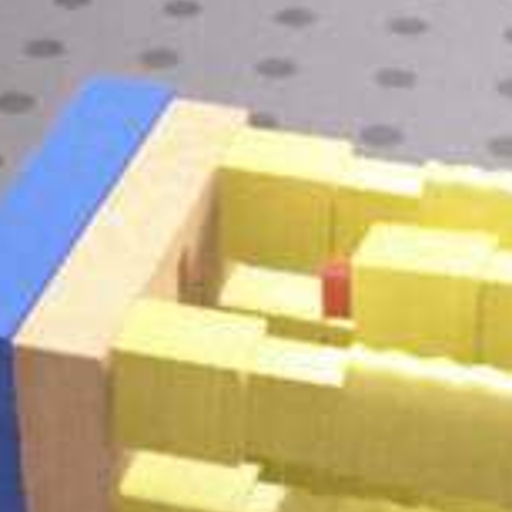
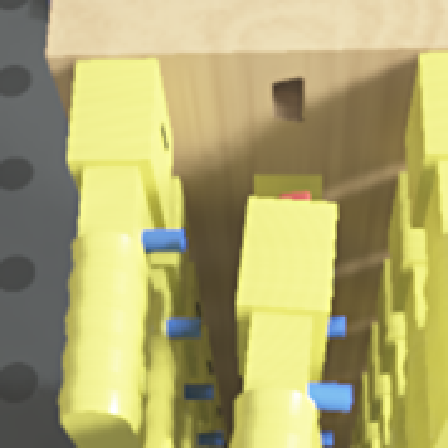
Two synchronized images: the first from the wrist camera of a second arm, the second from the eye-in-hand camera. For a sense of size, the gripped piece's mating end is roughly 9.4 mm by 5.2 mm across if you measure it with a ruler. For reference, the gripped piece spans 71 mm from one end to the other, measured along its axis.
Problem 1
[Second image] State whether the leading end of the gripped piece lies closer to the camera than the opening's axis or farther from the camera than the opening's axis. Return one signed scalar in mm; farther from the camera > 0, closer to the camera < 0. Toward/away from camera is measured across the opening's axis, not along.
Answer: -1.2
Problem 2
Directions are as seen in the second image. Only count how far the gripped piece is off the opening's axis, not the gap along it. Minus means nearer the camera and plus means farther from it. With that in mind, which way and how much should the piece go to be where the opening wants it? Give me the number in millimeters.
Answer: +1.2 mm
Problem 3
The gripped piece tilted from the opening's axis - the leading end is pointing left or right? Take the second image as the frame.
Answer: right
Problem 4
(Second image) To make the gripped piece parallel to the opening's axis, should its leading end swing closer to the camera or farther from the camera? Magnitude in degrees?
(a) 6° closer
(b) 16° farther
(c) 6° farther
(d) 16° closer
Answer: a
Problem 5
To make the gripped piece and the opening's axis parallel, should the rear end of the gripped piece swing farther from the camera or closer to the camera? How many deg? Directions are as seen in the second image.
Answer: farther, 6°
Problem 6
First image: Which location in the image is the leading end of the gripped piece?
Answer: (324, 291)
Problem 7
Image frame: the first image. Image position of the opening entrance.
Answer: (181, 277)
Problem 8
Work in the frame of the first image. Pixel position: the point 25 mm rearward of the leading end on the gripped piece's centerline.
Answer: (475, 308)
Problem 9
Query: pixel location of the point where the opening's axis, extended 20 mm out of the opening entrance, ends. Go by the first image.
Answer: (298, 297)
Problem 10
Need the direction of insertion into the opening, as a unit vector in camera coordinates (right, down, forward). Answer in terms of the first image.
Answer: [-0.95, -0.21, 0.22]
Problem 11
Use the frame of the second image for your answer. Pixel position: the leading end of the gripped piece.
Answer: (293, 211)
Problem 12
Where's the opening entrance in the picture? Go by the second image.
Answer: (287, 100)
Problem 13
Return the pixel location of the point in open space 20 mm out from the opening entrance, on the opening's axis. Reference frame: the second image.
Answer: (287, 195)
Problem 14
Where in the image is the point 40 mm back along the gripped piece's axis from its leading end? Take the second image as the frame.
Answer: (274, 419)
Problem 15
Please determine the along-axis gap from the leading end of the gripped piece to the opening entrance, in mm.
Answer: 24.1 mm
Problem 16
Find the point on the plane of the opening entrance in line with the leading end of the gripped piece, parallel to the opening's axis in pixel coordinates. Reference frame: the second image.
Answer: (292, 94)
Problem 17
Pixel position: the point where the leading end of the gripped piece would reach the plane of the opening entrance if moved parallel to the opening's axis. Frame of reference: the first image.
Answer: (183, 268)
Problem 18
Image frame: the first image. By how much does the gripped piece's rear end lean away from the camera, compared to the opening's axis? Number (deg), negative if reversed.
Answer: -7
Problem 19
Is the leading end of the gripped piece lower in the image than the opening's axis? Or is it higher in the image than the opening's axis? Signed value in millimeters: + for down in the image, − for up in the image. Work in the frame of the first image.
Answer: -1.5
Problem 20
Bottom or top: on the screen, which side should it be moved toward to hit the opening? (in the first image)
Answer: bottom
